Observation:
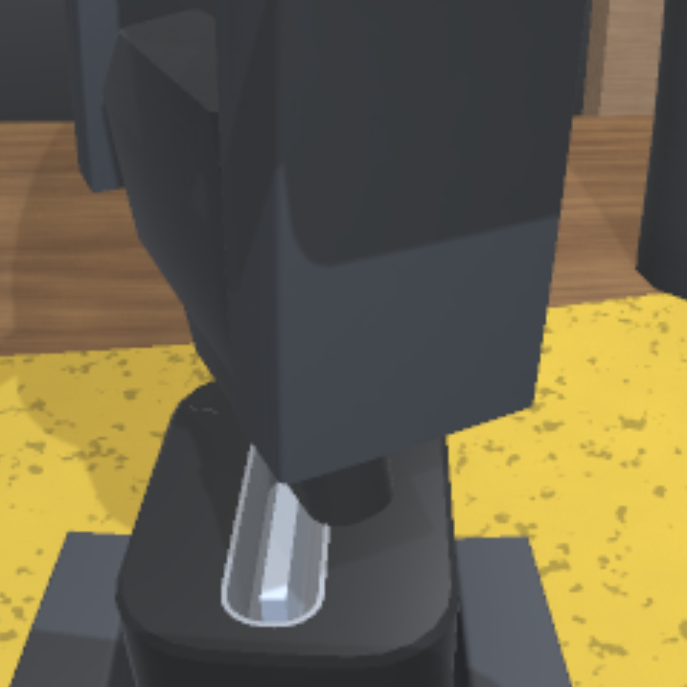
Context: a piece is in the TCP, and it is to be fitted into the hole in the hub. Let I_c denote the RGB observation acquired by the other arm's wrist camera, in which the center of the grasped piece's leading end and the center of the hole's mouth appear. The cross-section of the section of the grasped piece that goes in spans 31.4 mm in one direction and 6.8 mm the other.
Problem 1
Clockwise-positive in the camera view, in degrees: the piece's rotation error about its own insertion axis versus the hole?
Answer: -29°

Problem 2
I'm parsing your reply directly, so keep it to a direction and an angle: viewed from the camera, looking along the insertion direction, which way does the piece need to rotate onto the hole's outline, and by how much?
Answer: clockwise 29°

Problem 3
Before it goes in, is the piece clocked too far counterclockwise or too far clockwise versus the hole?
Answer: counterclockwise

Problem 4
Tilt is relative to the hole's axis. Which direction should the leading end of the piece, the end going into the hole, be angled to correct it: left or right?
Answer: left

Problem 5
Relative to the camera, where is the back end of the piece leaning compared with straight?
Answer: Toward the camera

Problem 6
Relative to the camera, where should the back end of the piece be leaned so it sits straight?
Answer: Away from the camera

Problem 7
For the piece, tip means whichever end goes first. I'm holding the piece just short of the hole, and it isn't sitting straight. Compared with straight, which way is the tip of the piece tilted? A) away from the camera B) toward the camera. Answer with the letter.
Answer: A
